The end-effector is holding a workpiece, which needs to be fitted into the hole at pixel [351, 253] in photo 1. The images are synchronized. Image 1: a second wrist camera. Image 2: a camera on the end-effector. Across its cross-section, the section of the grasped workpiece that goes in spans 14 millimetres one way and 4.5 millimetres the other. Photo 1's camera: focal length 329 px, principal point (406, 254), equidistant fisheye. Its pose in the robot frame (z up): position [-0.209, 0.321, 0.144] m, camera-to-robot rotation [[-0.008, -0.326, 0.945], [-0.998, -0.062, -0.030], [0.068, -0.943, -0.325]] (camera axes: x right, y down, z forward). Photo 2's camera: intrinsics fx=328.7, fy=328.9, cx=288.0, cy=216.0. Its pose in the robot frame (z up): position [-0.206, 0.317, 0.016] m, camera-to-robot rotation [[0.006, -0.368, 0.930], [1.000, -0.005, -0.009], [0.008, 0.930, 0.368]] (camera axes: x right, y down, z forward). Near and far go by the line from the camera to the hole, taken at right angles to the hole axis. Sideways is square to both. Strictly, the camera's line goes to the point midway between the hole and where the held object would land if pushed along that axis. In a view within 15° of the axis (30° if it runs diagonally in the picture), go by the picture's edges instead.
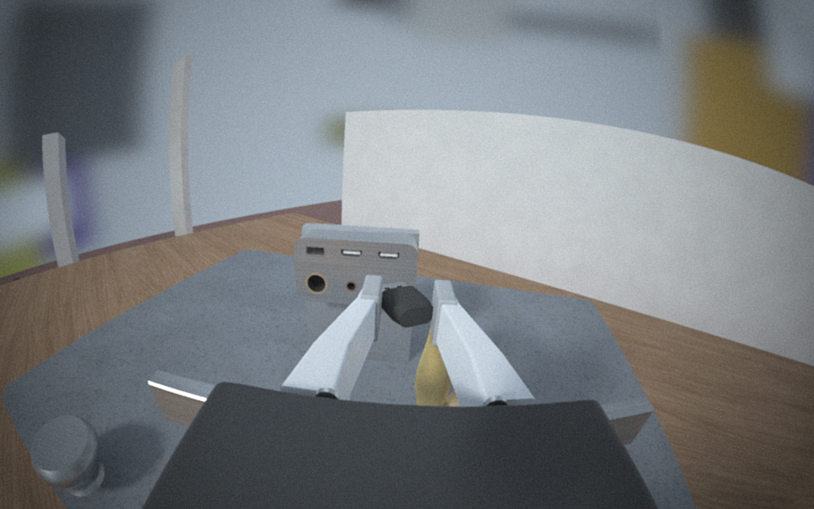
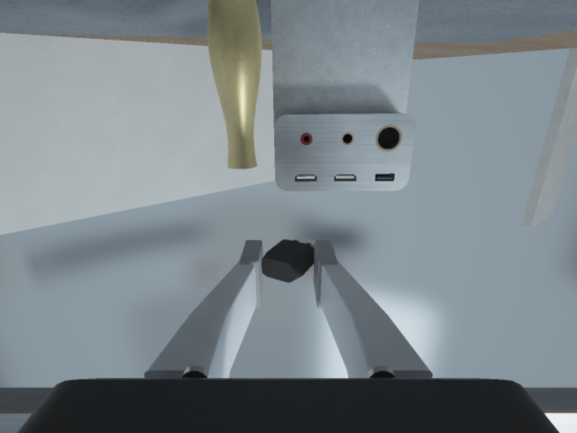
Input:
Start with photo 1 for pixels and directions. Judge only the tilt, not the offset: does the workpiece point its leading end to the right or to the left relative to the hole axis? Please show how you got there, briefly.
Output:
Leading end at (388, 287)
20 mm back along its center line: (409, 308)
If it were straight, that would be at (386, 309)
The difference has a component of 22.4 px to the right
At about 2.49 px/mm, that's 22.4 / 2.49 = 9.0 mm
Its back end leans asin(9.0 / 20) = 27° that way, so its leading end points to the left
=> Left

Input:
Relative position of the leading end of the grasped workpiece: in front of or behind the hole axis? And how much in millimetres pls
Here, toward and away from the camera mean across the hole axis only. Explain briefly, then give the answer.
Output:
Photo 1: leading end at (388, 287), hole at (351, 253)
Photo 2: leading end at (306, 243), hole at (345, 177)
Let g be the gap along the axis, d the offset away from photo 1's camera, and s the offset to the right in photo 1
s ≈ 24.9 mm
In photo 1 it looks 6.7 mm out along the axis: 0.36 g + 0.92 d - 0.15 s = 6.7
In photo 2 it looks 15.5 mm out along the axis: 0.3 g - 0.63 d - 0.71 s = 15.5
Solving: g = 73.8 mm, d = -17.5 mm
=> 17.5 mm in front

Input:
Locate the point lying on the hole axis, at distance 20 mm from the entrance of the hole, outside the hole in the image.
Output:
(346, 263)

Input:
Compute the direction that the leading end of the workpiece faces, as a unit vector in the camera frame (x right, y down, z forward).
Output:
[-0.46, -0.33, 0.82]

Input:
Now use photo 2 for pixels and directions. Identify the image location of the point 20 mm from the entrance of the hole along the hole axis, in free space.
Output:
(350, 186)

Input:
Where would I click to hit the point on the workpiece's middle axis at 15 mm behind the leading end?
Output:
(291, 257)

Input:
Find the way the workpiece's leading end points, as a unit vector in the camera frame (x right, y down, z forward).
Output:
[0.46, -0.31, 0.83]

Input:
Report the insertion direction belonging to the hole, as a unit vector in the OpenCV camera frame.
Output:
[0.00, -0.37, 0.93]

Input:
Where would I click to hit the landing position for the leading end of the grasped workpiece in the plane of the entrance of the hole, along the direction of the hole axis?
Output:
(300, 193)

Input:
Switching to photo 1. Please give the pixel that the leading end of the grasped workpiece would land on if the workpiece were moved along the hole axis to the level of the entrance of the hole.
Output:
(394, 241)

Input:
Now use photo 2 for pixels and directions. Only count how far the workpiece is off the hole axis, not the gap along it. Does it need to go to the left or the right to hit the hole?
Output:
right

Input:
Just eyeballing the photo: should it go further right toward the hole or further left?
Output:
It should go further right.
